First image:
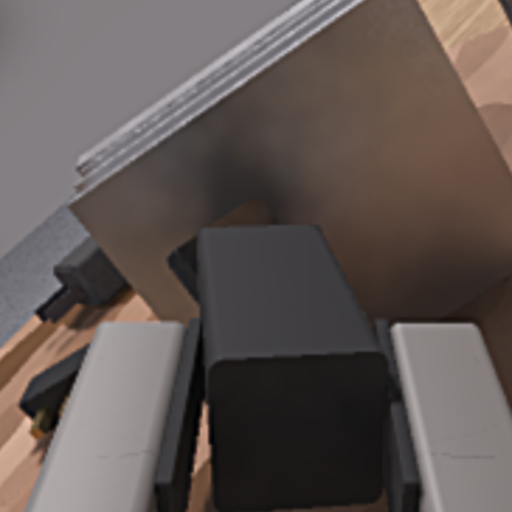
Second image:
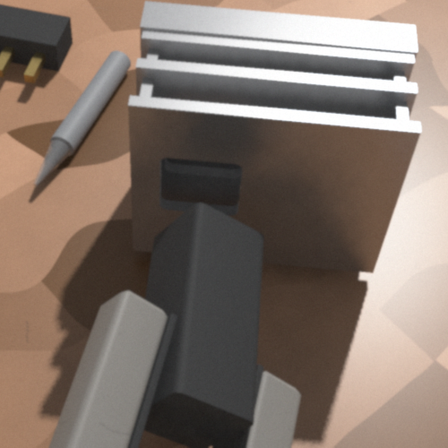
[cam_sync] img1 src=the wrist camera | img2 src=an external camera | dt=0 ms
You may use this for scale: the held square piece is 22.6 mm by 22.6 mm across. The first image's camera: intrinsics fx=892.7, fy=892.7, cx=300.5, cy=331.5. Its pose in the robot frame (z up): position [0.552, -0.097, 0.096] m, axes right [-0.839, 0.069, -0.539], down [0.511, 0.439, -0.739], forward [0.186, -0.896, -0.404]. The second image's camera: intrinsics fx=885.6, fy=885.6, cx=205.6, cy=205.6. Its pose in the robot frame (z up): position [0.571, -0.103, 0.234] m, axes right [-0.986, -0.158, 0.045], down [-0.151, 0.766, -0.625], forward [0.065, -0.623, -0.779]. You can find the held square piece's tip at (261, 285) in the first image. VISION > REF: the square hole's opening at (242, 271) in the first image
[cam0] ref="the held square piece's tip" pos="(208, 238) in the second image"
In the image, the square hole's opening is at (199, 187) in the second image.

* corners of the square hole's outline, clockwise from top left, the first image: (161, 258), (257, 193), (320, 283), (228, 343)
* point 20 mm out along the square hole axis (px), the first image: (250, 307)
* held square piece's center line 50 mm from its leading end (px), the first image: (295, 419)
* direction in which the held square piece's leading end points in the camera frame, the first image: [-0.13, -0.40, 0.91]
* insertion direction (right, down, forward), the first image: [-0.13, -0.40, 0.91]
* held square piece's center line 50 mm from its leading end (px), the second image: (190, 406)
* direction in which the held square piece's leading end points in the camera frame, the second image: [0.08, -0.77, 0.63]
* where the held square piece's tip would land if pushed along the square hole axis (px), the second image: (214, 184)
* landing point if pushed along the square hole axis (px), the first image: (252, 251)
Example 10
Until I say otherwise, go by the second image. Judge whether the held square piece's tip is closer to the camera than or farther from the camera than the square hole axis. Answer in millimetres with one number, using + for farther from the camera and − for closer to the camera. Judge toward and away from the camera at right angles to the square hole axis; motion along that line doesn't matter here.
-2.3
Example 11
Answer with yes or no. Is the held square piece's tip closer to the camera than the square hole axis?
yes
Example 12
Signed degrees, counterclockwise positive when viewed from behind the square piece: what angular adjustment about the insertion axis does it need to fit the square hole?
+33
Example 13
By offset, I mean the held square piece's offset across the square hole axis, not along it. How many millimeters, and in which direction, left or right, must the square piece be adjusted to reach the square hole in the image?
3.9 mm, left
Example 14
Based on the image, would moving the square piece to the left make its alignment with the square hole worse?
No
